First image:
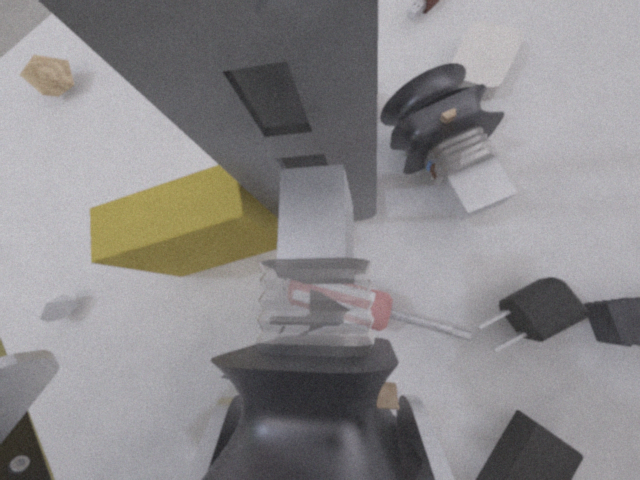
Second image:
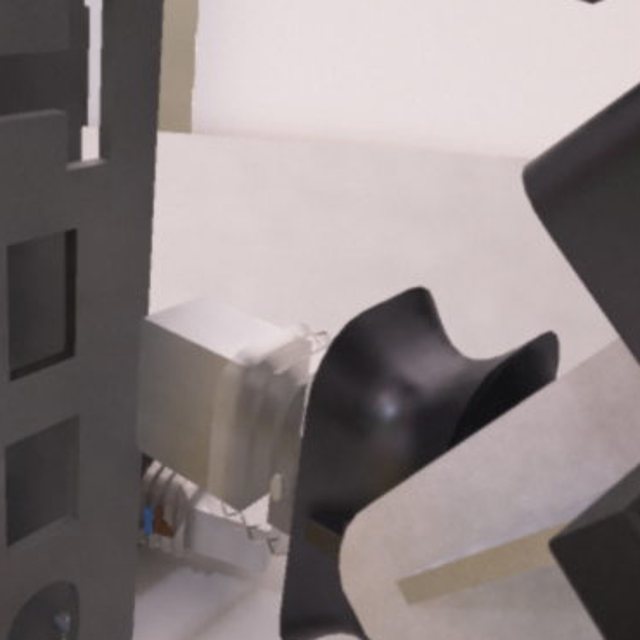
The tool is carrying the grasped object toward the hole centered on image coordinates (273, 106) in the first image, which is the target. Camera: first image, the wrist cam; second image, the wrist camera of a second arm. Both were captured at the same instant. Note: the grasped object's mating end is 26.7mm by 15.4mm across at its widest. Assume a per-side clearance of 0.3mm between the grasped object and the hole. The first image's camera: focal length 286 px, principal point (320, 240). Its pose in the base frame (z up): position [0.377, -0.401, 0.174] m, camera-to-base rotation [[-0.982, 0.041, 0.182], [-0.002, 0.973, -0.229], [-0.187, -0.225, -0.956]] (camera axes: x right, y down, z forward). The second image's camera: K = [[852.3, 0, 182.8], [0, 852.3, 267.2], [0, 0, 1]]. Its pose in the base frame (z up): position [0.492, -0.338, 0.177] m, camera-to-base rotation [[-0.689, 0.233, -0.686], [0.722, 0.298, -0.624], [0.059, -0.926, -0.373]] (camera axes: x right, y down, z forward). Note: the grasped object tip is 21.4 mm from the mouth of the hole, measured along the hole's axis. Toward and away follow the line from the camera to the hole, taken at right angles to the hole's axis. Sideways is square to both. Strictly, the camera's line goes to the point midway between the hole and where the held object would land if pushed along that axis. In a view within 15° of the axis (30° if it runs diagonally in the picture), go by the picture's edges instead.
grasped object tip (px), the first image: (322, 188)
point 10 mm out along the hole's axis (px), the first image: (272, 138)
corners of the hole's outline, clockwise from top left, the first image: (222, 71), (286, 61), (312, 131), (264, 137)
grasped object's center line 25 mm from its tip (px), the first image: (321, 277)
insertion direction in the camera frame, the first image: [0.00, -0.97, 0.23]
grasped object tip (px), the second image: (166, 369)
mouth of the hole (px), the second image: (43, 304)
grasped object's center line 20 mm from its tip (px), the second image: (249, 413)
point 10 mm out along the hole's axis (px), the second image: (77, 322)
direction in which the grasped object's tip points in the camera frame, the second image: [-0.72, -0.30, 0.63]
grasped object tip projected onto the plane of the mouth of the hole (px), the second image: (90, 330)
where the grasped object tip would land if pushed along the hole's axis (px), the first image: (322, 121)
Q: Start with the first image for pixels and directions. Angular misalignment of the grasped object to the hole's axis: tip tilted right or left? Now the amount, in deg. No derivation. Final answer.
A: 0.3° right
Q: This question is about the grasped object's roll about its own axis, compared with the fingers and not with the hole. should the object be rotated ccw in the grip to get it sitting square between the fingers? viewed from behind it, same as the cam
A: no
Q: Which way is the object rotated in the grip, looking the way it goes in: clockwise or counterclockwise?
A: counterclockwise
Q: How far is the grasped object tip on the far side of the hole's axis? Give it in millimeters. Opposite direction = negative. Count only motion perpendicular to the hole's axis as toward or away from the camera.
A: 5.5
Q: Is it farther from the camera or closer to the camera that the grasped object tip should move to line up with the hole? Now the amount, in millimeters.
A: 5.5 mm closer
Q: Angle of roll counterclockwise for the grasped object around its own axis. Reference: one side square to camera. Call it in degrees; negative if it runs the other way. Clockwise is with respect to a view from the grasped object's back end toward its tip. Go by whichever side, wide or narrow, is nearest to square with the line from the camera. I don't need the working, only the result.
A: 10.5
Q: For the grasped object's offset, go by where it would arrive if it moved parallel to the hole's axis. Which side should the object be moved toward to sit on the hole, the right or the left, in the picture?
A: left
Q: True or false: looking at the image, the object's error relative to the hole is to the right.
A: True
